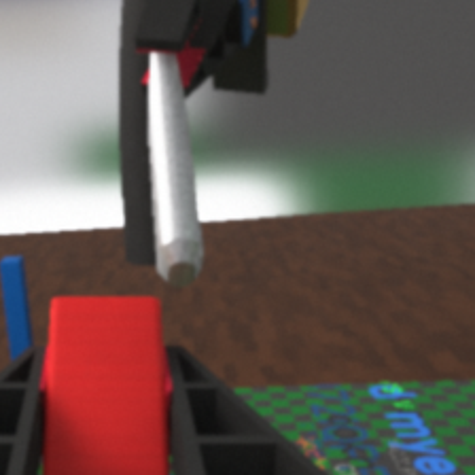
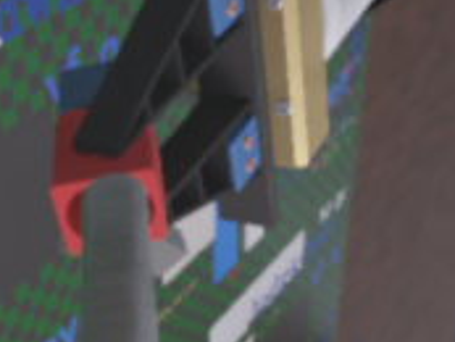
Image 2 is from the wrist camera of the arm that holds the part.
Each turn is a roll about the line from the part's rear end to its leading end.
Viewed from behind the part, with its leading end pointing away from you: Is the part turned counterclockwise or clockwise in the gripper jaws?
counterclockwise
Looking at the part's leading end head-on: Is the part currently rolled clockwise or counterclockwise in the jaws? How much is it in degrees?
clockwise, 9.9°
